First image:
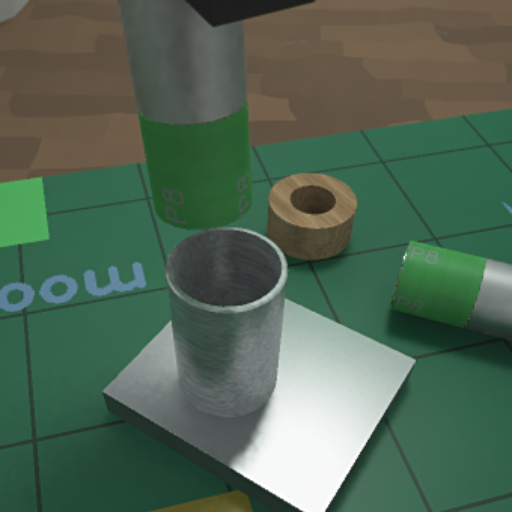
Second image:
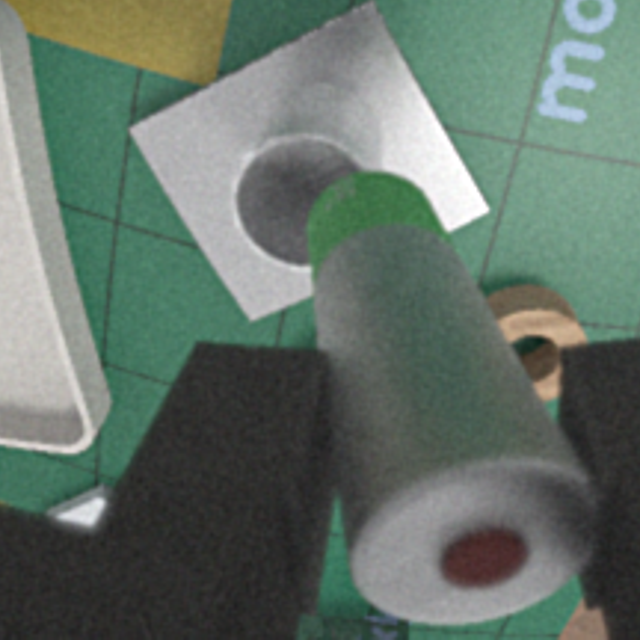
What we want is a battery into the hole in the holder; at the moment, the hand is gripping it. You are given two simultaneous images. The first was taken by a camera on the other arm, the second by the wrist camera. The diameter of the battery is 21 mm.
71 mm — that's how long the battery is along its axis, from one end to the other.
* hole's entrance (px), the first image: (226, 266)

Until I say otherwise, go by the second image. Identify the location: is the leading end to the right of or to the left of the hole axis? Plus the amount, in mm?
11.9 mm right

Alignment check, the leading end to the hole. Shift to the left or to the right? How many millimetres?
11.9 mm left
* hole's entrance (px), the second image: (303, 206)
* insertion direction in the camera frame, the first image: [-0.01, 0.61, 0.79]
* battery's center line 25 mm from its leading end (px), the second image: (395, 304)
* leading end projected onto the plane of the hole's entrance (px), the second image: (373, 211)
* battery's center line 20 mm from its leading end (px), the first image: (193, 111)
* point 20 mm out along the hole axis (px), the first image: (226, 188)
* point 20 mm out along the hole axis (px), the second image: (287, 256)

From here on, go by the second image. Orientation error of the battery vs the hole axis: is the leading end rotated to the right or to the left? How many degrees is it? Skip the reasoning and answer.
8 deg left

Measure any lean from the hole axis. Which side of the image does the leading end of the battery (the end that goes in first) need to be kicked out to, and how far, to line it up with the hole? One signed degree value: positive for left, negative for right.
-8°
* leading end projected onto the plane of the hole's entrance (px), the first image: (204, 232)
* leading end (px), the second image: (372, 229)

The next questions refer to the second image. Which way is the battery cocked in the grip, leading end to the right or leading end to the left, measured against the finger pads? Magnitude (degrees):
11 deg left
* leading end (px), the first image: (203, 203)
